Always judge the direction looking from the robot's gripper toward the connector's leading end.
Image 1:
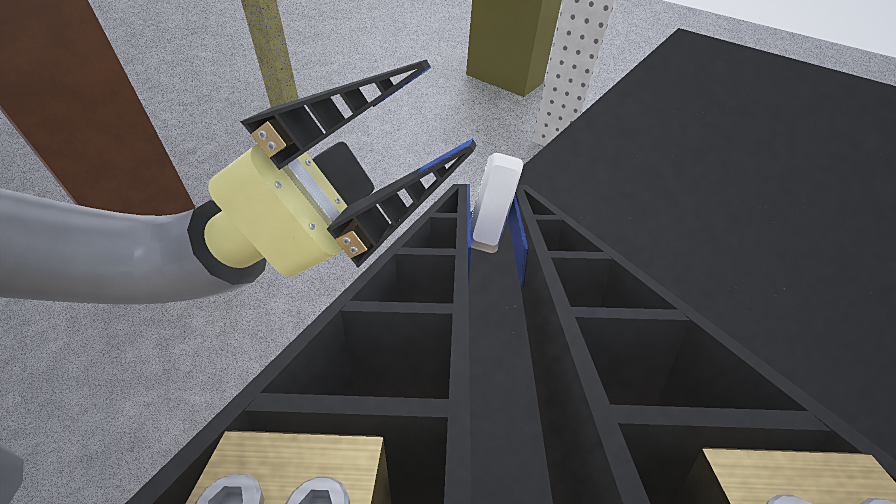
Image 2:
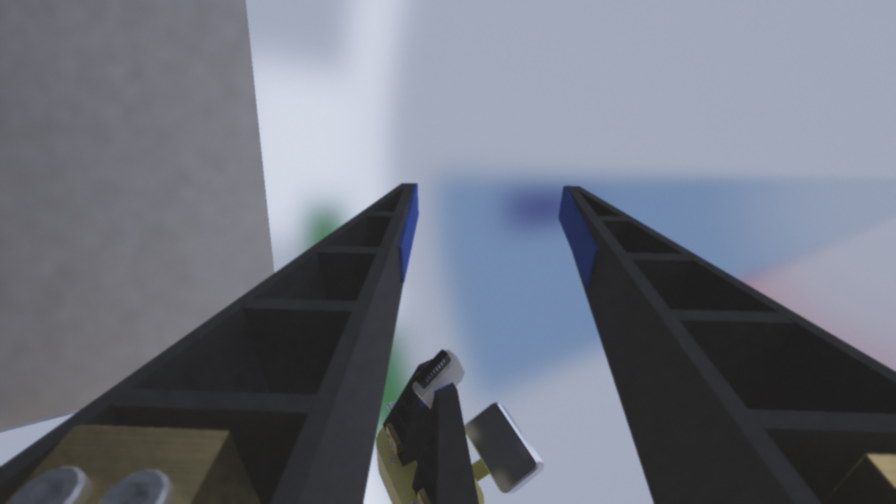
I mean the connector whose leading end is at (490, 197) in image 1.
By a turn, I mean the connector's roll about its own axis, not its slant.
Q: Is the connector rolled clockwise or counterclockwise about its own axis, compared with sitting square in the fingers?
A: clockwise
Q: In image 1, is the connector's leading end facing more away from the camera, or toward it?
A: away
